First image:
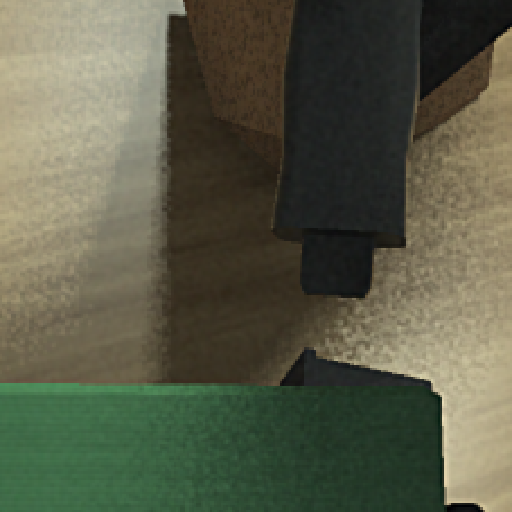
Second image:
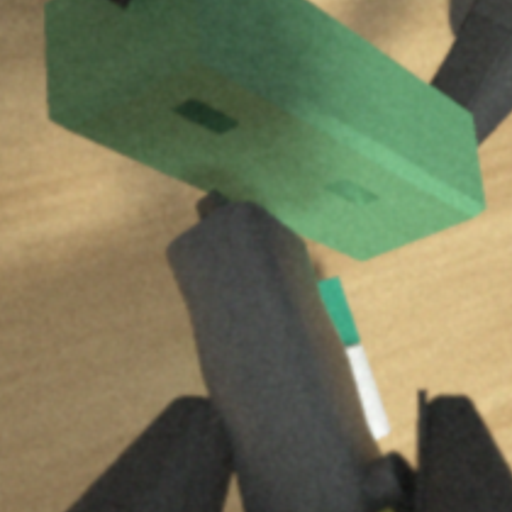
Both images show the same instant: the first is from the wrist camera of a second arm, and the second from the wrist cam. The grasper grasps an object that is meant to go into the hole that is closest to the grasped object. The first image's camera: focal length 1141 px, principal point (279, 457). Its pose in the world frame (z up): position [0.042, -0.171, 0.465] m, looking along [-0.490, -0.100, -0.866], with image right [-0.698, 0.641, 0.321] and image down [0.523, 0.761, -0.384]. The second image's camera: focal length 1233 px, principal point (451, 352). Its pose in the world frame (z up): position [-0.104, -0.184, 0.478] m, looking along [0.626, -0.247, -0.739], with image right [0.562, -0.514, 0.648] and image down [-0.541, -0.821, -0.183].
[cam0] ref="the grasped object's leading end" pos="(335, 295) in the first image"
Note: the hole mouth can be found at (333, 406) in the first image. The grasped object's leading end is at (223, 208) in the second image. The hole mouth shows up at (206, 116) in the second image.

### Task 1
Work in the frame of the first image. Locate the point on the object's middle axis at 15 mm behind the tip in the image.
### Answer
(346, 149)

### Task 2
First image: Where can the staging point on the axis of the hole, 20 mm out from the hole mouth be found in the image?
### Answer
(331, 226)

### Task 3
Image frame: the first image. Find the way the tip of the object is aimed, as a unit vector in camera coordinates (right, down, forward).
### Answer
[-0.08, 1.00, 0.05]

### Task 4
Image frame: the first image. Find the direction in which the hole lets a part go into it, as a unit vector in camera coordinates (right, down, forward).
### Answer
[0.00, 0.97, -0.25]

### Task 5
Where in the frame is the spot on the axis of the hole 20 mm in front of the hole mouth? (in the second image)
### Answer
(220, 288)

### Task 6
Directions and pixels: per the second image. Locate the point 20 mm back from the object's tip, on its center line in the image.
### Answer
(275, 362)

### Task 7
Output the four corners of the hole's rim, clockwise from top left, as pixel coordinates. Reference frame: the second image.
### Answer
(168, 109), (192, 97), (243, 123), (219, 135)

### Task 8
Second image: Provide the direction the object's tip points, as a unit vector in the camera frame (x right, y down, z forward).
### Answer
[-0.34, -0.79, 0.50]

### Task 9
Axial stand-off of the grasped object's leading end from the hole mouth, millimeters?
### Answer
11.5 mm

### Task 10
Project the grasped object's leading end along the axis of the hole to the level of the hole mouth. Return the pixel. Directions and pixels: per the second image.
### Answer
(215, 111)

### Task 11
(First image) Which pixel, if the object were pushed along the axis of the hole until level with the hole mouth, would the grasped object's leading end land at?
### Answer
(336, 402)

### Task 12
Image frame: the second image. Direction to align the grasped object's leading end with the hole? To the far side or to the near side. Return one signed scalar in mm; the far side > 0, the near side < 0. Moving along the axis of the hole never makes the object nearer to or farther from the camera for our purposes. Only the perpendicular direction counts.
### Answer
1.1

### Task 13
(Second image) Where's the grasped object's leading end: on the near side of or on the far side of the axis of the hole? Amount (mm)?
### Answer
Near side, 1.1 mm

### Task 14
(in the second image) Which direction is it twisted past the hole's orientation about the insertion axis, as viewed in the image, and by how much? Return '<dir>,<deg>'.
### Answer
clockwise,8

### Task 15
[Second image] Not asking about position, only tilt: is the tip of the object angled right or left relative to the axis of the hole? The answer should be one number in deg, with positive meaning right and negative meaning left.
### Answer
-11

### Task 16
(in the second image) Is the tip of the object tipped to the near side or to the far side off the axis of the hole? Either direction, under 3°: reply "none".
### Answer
Far side

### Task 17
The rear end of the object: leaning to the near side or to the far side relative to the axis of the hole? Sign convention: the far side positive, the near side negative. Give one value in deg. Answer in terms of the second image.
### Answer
-15

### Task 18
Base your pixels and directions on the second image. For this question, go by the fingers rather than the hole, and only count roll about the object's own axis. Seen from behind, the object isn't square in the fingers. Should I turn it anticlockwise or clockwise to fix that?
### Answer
clockwise

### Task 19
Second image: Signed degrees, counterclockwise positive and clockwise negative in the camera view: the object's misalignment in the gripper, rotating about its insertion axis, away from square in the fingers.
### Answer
28°

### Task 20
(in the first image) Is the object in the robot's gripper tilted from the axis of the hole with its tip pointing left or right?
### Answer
Left

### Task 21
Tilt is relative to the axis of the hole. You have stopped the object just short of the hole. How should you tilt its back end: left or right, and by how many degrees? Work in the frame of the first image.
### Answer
Left, 5°
